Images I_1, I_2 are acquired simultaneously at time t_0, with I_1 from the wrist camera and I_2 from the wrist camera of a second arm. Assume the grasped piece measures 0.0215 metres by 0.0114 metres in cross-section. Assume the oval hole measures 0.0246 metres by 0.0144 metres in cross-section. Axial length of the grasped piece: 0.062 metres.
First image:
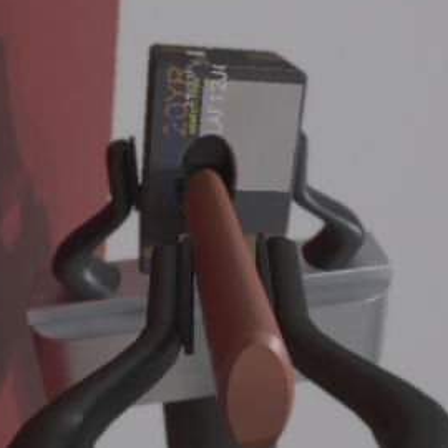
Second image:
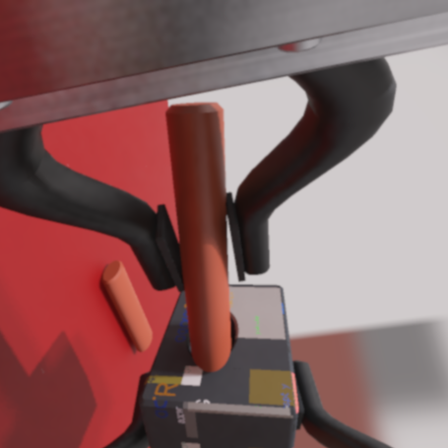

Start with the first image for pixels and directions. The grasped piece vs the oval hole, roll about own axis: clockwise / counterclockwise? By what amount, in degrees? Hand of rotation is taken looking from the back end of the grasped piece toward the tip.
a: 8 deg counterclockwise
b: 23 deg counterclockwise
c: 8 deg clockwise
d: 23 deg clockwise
a
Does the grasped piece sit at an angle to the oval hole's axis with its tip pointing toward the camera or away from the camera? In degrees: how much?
0 deg
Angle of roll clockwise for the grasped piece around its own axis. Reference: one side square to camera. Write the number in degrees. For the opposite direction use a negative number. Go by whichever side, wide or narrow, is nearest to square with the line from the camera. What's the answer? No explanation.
+11
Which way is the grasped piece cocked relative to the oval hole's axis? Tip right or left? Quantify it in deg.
0 deg
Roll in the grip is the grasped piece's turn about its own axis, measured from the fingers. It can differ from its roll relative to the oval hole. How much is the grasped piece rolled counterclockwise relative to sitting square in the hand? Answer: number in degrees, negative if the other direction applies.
0
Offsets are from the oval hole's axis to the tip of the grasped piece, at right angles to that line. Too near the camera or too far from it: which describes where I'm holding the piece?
Too far from it.
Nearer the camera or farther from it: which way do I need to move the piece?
Nearer the camera.
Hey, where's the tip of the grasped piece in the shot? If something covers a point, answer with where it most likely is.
[205, 206]
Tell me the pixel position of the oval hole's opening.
[206, 182]
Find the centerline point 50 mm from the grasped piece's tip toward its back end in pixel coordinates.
[242, 341]
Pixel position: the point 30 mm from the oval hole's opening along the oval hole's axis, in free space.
[224, 242]
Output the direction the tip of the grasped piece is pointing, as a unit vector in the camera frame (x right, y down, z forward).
[-0.15, -0.24, 0.96]
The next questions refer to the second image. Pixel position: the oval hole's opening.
[212, 332]
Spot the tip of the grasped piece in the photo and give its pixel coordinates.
[211, 346]
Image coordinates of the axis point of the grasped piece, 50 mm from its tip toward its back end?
[198, 168]
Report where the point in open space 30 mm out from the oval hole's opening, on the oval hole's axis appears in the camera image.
[206, 242]
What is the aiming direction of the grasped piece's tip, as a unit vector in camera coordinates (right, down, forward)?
[0.04, 0.87, 0.49]
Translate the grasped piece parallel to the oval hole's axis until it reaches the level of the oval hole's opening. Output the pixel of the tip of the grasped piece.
[211, 347]
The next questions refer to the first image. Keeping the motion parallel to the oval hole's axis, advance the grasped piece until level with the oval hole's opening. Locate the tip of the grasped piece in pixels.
[205, 206]
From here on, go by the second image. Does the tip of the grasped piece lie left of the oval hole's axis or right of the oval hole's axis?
left
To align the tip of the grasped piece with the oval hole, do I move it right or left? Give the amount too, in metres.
right, 0.0007 m
